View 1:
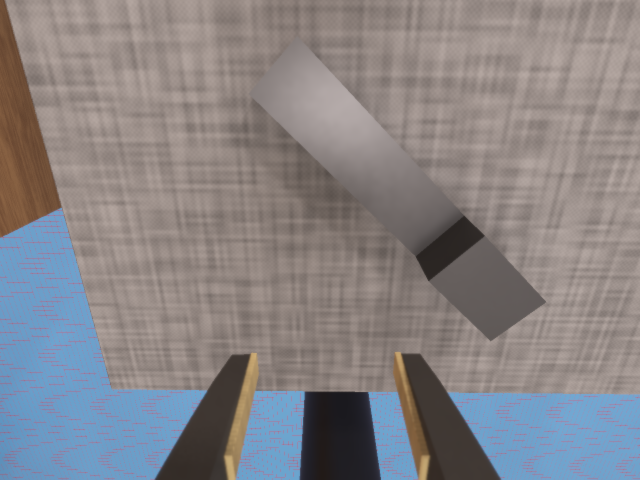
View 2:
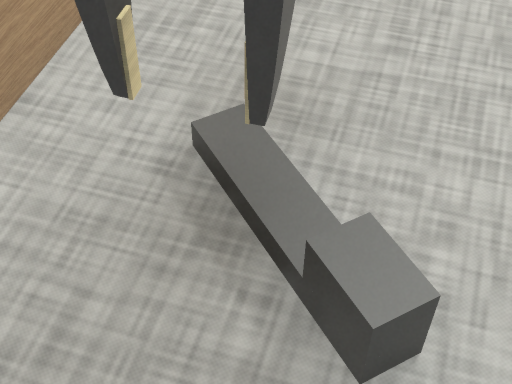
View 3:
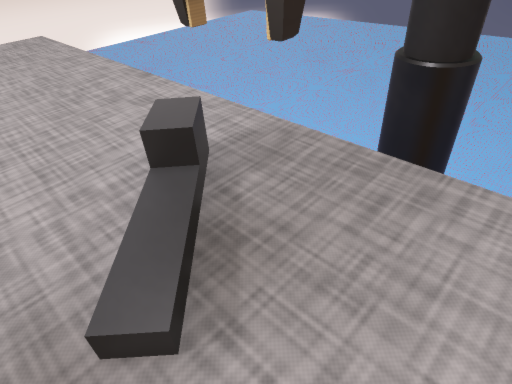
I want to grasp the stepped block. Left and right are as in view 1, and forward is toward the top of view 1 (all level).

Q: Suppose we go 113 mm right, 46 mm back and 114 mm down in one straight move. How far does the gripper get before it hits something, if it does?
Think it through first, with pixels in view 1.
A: Path of the gripper's tip: (325, 362) to (496, 299)
Height above the table: 106 mm to -8 mm
After 90 mm, a finger hits the stepped block at (491, 311).
Answer: About 90 mm
